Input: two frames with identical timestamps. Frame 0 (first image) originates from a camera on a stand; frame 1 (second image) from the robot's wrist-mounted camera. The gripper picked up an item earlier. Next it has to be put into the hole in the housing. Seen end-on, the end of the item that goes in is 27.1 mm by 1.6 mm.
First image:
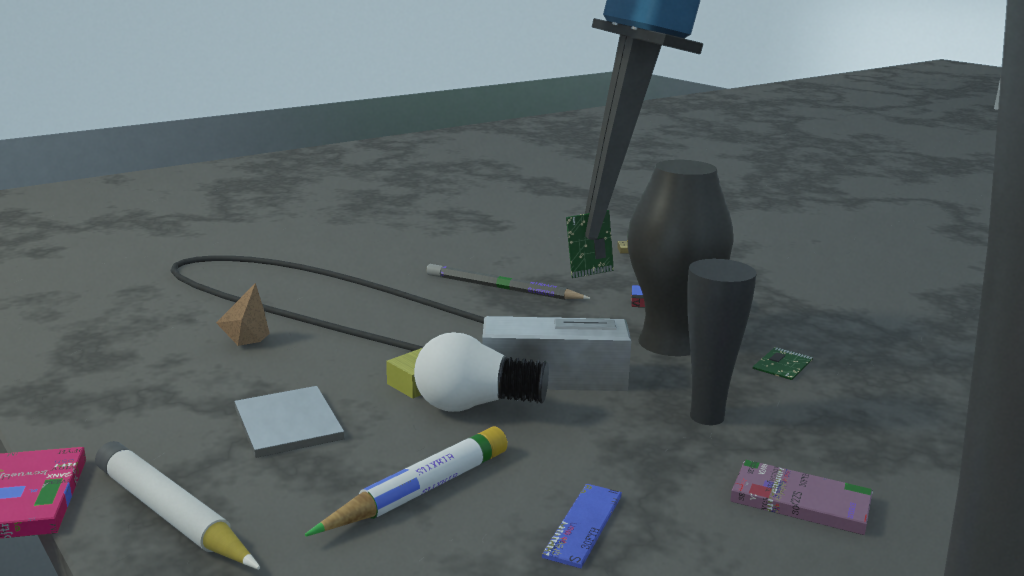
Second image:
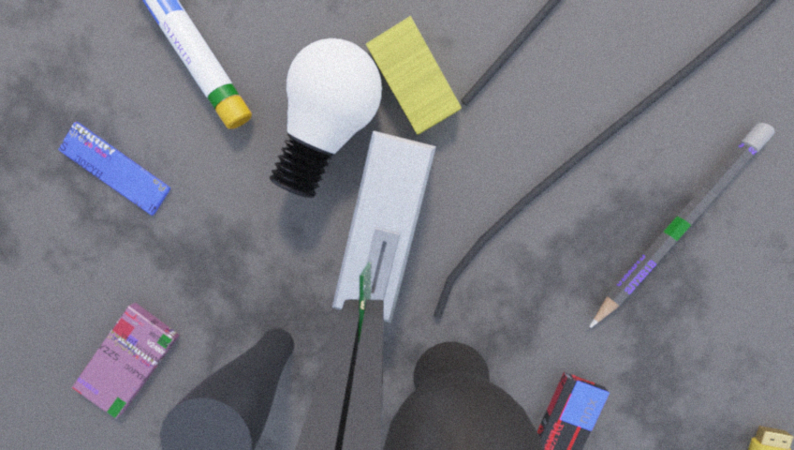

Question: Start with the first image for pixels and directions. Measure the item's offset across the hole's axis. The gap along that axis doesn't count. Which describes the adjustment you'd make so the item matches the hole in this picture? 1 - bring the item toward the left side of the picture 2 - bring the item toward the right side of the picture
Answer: 1

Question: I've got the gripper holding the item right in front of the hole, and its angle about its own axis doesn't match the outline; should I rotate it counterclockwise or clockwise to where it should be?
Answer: Rotate it 13.3° clockwise.

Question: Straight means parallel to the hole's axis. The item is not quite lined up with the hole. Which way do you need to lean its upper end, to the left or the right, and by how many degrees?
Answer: To the right, 7.3°

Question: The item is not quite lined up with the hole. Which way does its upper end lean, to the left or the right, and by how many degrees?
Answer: To the left, 7.3°

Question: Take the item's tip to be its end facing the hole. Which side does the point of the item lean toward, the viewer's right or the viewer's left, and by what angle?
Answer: The viewer's right, 7.3°
